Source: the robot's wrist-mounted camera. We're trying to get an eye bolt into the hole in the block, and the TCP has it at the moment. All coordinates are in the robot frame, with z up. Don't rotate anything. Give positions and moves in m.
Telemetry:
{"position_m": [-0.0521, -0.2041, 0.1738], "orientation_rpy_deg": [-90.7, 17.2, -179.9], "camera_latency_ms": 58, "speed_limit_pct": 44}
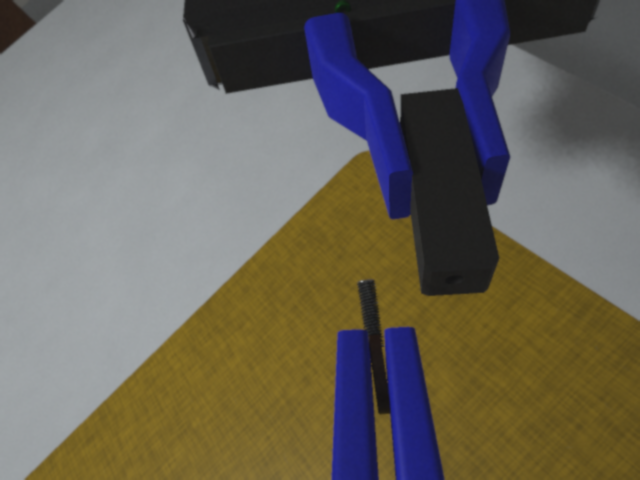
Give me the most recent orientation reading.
[-90.7, 17.2, -179.9]

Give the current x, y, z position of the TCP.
[-0.0521, -0.2041, 0.1738]

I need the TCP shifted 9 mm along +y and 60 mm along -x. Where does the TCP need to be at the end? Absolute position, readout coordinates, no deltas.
[-0.1121, -0.1951, 0.1738]
